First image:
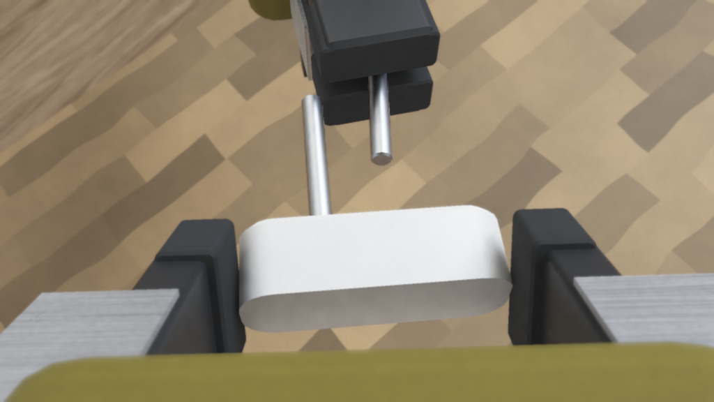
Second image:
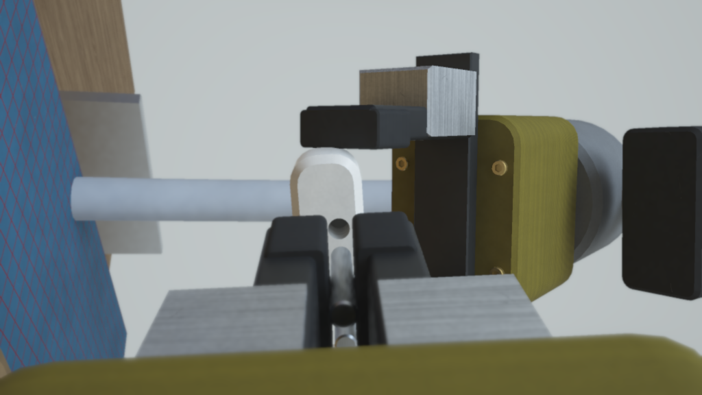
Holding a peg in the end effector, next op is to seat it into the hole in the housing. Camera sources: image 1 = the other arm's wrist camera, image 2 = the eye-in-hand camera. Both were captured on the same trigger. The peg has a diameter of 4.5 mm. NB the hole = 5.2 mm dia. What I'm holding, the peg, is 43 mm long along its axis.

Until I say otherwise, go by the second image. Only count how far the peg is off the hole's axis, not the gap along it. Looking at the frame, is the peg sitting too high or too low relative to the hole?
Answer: Too low
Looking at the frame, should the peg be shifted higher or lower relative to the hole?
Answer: Higher
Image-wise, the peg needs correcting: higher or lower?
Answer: Higher
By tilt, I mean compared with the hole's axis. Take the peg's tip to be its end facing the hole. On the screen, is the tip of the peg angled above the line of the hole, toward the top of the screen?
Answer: No
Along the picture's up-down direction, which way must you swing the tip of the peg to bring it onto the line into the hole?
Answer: Upward
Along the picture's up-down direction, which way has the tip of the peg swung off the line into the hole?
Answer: Downward
